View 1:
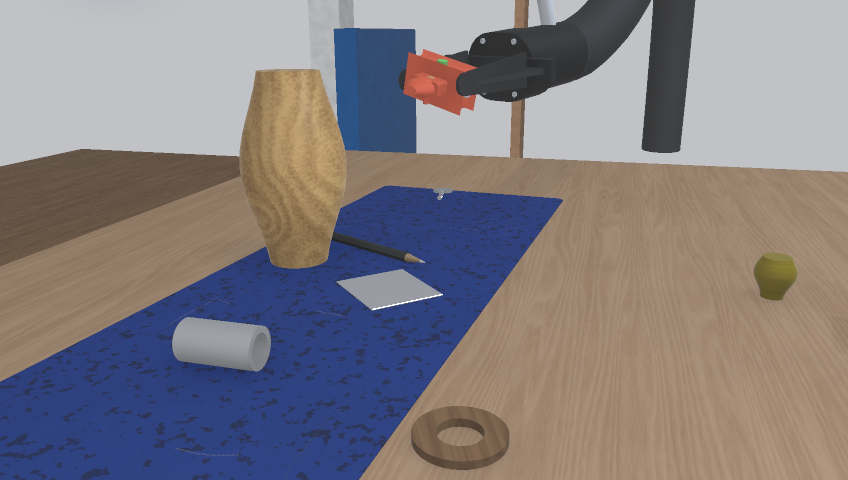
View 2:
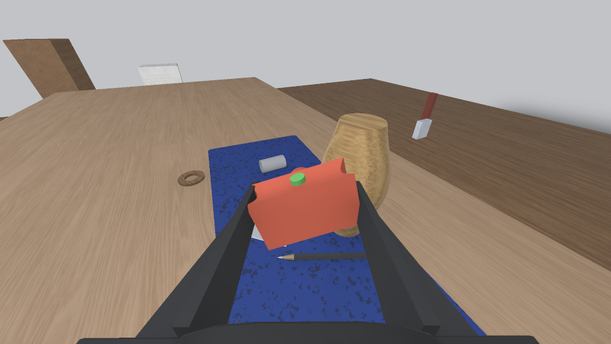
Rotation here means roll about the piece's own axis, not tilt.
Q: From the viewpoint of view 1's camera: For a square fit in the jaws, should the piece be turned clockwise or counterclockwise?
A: counterclockwise
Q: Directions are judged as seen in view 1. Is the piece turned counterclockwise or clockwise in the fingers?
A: clockwise
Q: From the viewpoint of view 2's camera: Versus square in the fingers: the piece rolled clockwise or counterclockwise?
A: counterclockwise
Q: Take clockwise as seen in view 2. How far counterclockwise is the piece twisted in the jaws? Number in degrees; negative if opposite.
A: 15
